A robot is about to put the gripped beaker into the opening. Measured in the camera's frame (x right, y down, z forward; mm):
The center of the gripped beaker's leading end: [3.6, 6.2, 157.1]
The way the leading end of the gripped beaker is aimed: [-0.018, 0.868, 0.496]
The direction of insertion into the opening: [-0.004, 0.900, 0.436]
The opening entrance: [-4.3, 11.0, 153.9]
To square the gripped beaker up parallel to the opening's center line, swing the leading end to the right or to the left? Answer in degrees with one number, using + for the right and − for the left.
1

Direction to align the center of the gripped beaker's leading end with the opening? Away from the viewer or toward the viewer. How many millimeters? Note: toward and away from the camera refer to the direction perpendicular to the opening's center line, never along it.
Toward, 5 mm

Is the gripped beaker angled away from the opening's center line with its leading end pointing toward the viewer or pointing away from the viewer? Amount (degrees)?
Away, 4°

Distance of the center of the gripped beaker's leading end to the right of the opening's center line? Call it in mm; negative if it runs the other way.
8
